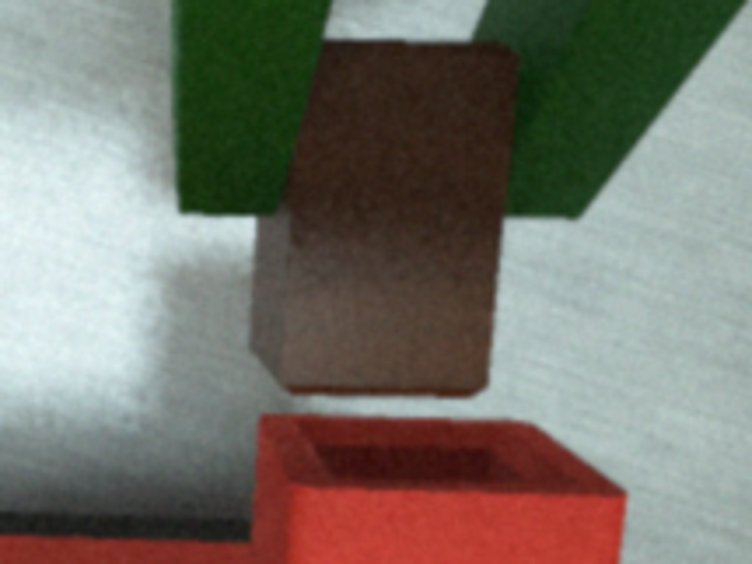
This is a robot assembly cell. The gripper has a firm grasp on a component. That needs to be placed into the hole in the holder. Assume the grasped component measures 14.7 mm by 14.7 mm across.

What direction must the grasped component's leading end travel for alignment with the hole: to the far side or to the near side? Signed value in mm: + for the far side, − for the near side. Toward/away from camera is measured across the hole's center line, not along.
7
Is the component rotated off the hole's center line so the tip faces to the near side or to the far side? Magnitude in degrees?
0°
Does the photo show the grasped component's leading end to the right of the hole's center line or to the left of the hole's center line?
left
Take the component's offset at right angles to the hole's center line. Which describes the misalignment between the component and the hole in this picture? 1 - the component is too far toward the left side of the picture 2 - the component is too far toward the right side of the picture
1
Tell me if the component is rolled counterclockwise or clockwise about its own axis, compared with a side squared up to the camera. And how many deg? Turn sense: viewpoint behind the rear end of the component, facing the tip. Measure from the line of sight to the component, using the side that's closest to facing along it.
14° counterclockwise
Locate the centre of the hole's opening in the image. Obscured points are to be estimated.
(423, 449)
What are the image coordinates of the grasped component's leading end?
(359, 379)
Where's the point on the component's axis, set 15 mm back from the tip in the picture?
(372, 180)
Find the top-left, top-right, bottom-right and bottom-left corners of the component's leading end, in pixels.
(262, 363), (418, 365), (469, 398), (290, 396)
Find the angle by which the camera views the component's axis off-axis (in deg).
79
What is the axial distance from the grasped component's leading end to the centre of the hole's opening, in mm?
7
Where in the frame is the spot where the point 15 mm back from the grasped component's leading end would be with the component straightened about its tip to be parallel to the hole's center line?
(372, 180)
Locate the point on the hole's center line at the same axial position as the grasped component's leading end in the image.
(429, 369)
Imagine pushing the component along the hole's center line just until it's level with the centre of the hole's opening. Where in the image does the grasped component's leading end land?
(353, 464)
